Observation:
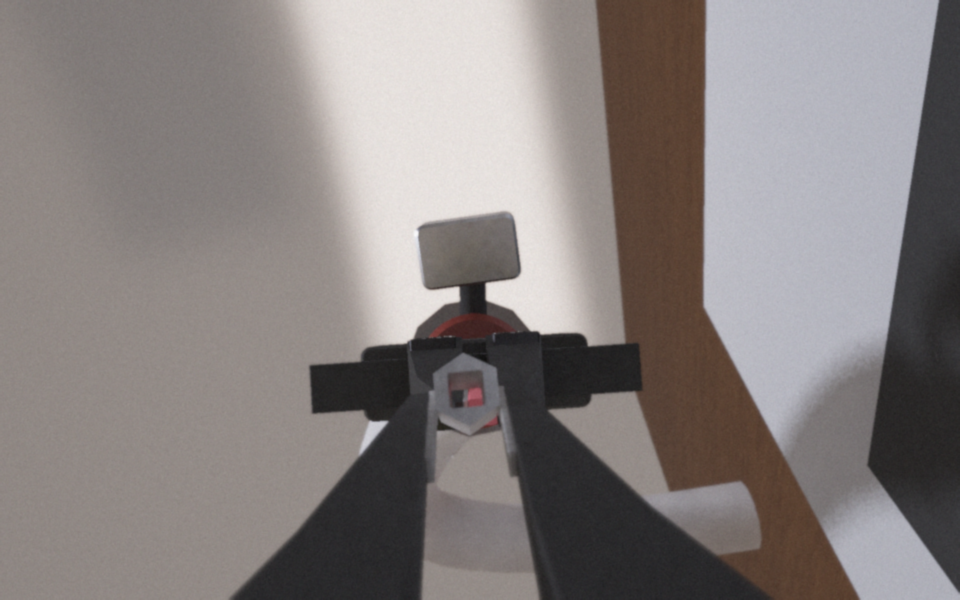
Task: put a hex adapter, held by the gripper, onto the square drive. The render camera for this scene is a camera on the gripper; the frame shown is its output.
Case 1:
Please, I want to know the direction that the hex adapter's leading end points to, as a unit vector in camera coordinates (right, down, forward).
[-0.01, 0.26, 0.96]
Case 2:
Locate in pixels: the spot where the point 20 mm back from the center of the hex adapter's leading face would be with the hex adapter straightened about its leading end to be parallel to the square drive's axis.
(467, 415)
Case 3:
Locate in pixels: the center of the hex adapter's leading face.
(467, 404)
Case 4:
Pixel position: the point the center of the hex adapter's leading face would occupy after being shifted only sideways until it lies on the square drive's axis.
(483, 416)
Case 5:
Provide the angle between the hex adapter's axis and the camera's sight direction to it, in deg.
7°
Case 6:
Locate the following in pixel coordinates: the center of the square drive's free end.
(482, 411)
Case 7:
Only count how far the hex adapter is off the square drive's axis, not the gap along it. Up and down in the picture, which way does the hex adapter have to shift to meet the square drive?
Down
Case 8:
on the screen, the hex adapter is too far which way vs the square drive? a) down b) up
b
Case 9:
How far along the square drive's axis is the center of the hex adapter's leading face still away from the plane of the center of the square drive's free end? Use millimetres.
Can't tell exactly from nearly end-on: roughly 0 to 13 mm. A side view would help.
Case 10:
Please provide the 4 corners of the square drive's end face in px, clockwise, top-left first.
(468, 399), (495, 397), (497, 424), (470, 426)
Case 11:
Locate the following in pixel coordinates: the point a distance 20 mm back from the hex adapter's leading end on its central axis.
(466, 392)
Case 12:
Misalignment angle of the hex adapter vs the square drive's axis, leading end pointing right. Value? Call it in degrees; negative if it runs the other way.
0
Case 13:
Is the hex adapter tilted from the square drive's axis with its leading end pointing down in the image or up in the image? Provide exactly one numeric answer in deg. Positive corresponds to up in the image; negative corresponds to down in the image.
-13
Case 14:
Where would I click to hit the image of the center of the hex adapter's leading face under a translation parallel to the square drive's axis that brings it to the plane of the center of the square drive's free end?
(467, 400)
